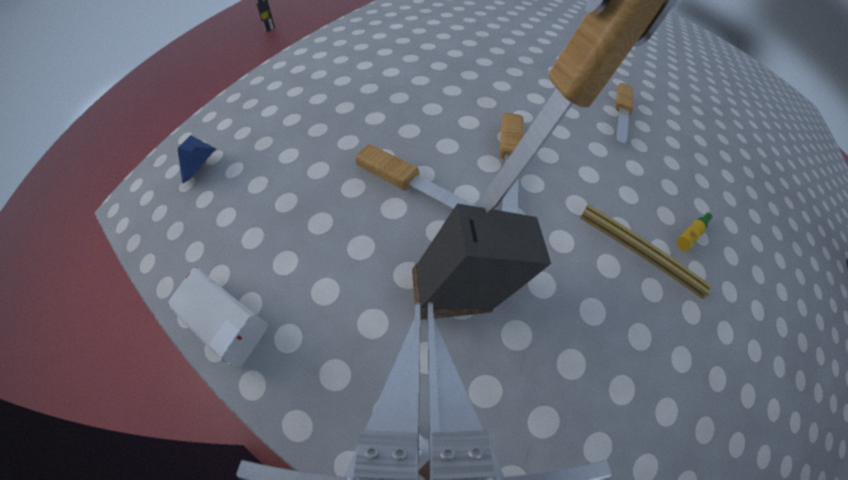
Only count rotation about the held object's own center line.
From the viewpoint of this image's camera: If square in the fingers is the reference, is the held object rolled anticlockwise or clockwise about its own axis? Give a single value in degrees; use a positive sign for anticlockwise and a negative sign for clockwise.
+19

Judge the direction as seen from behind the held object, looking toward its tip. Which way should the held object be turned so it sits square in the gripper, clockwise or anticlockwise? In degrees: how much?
Clockwise, 19°

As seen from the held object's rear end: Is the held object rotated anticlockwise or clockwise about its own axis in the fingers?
Anticlockwise
